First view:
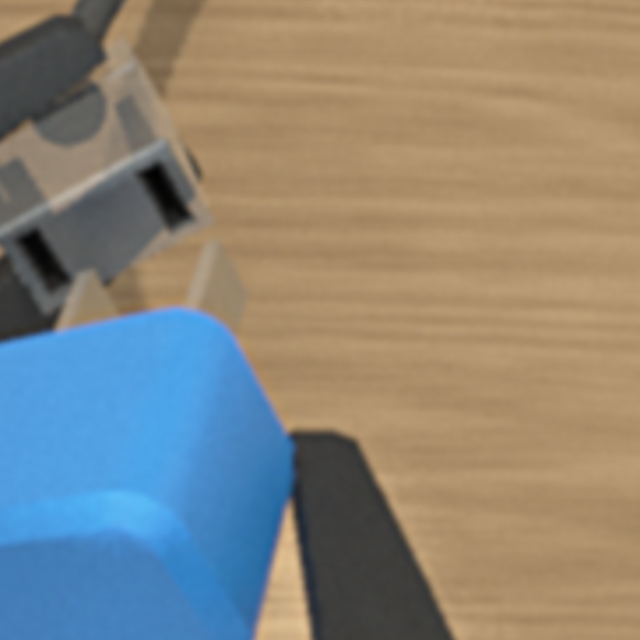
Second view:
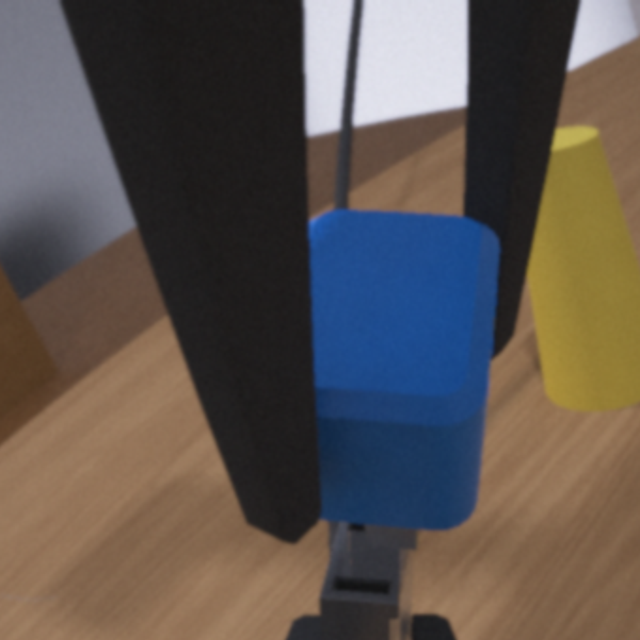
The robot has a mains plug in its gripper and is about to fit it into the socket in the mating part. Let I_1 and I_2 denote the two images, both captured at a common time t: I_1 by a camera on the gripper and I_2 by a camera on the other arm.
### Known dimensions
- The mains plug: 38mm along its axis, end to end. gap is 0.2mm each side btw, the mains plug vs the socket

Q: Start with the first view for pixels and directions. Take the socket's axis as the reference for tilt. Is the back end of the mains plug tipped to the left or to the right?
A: left
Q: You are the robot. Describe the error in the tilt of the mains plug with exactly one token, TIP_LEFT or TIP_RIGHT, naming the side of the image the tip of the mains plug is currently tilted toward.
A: TIP_RIGHT
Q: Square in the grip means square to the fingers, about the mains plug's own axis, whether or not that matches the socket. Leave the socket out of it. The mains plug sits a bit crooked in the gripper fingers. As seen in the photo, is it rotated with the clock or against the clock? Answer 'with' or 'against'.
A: against
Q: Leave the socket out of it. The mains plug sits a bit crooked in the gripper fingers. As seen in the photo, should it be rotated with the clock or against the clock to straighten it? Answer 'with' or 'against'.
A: with
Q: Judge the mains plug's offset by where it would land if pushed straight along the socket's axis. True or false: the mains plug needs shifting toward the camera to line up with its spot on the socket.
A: True
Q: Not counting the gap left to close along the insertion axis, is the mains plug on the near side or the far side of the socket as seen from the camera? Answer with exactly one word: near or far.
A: far
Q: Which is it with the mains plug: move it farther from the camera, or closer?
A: Move it closer to the camera, 3 mm.
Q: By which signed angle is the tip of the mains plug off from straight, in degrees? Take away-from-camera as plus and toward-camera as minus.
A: -6°
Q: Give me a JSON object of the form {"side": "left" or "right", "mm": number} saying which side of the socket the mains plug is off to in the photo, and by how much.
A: {"side": "right", "mm": 4}
